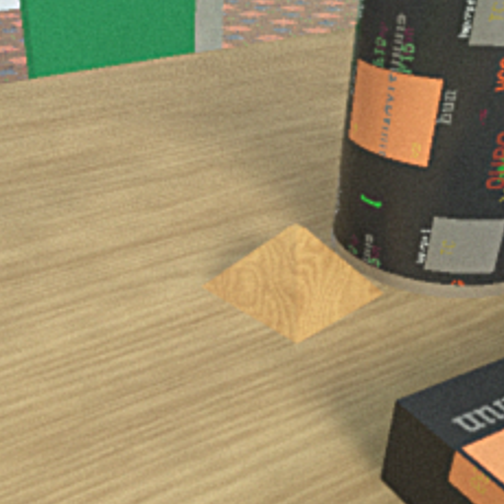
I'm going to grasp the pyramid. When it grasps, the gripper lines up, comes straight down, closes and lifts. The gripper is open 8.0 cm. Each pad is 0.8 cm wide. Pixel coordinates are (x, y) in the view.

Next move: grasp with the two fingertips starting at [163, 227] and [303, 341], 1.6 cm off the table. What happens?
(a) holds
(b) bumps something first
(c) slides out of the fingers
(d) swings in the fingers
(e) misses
e
